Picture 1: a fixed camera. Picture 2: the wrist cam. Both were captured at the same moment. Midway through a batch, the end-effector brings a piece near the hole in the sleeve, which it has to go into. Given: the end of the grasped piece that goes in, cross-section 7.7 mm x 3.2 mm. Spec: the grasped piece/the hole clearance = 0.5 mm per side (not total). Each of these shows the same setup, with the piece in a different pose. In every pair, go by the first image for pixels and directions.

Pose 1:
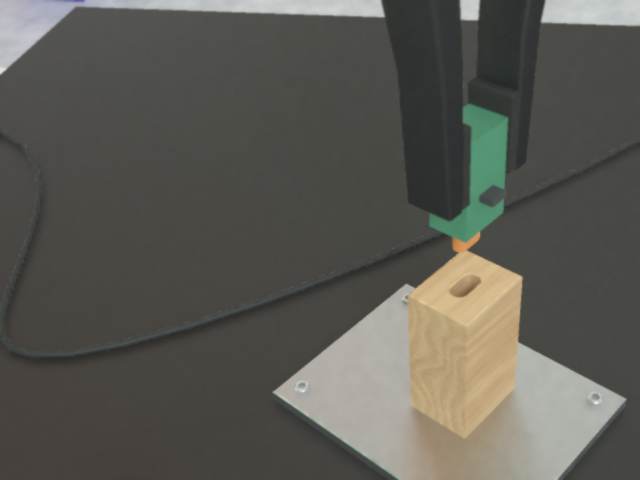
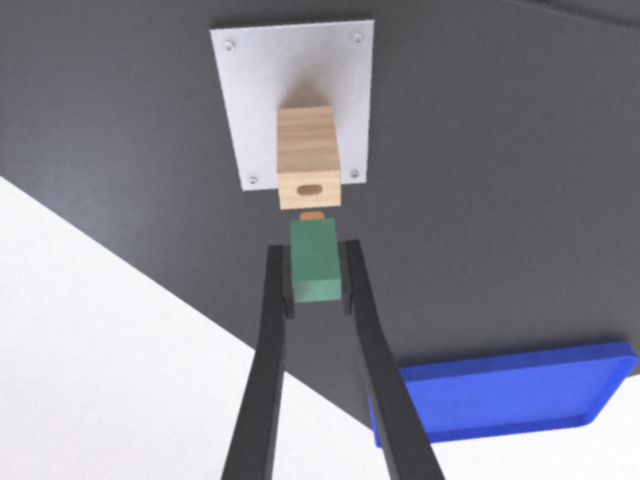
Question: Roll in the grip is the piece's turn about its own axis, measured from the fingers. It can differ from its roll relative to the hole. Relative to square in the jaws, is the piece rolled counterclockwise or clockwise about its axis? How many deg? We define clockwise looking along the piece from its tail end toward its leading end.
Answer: 0°
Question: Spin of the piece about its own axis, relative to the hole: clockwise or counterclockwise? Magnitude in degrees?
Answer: 0°
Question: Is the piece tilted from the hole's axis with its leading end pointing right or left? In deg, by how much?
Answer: 0°
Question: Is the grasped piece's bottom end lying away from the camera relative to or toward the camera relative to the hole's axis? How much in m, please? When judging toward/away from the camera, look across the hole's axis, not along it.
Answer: 0.0000 m
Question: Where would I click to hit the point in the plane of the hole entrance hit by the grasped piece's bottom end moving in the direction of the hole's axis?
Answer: [465, 284]

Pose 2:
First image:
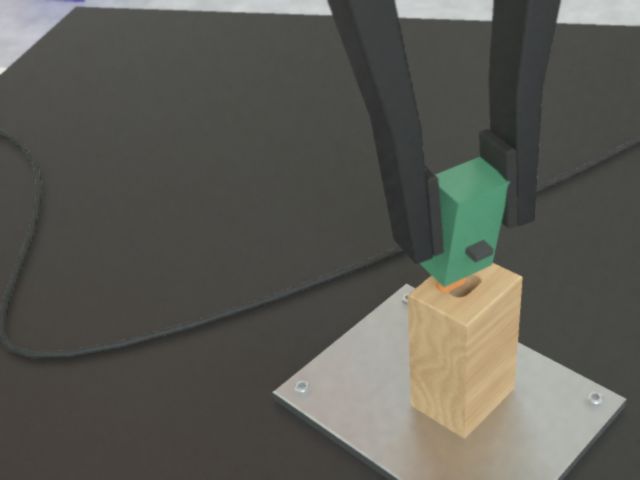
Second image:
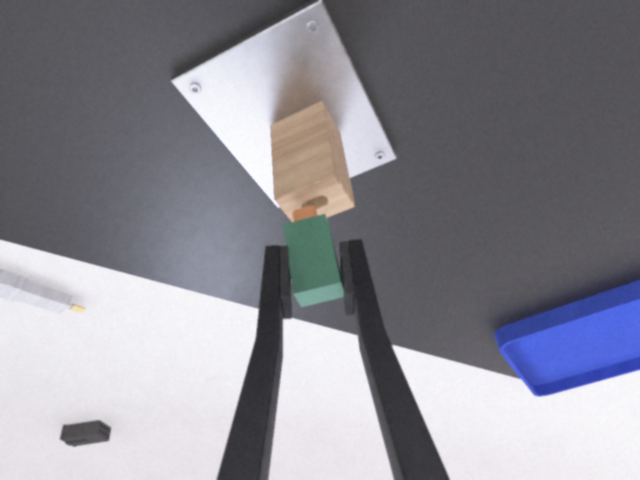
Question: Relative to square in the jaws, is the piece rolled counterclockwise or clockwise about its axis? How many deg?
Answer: counterclockwise, 10°
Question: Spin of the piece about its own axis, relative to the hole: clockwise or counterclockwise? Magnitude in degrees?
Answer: clockwise, 14°
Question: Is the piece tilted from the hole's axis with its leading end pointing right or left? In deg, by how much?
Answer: left, 7°
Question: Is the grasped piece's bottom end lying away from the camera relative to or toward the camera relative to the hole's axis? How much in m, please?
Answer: toward, 0.0021 m
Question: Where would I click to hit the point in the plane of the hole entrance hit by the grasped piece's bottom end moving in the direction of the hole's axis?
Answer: [450, 290]
